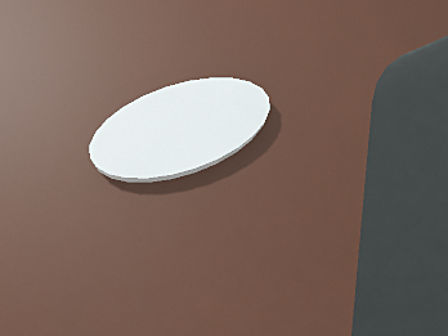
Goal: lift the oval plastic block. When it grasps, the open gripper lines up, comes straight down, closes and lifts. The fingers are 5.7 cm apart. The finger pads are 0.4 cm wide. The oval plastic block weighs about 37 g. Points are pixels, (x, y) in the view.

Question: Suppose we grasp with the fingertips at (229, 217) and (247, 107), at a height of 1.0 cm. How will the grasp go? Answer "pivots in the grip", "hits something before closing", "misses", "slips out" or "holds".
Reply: hits something before closing
